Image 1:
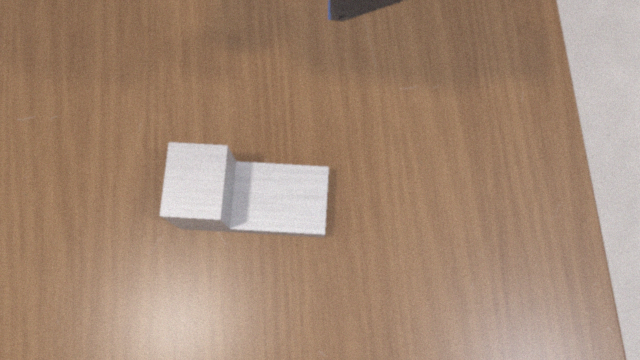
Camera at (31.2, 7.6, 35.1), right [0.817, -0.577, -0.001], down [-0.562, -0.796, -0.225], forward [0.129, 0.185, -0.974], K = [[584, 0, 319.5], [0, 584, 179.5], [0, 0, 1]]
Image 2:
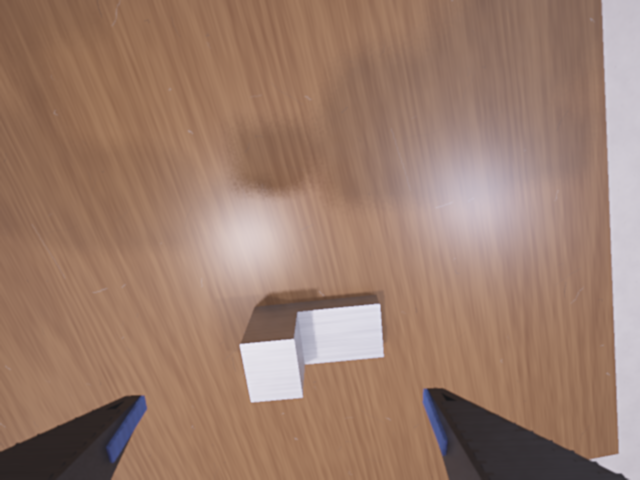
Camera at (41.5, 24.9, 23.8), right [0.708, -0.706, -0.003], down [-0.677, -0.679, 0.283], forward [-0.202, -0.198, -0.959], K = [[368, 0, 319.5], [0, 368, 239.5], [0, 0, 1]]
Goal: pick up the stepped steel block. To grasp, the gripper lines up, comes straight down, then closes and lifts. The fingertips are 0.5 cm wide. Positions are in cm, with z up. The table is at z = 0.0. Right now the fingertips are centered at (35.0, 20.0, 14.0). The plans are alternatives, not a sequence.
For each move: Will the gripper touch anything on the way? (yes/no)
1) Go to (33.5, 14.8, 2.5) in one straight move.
yes
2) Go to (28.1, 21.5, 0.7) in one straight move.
yes
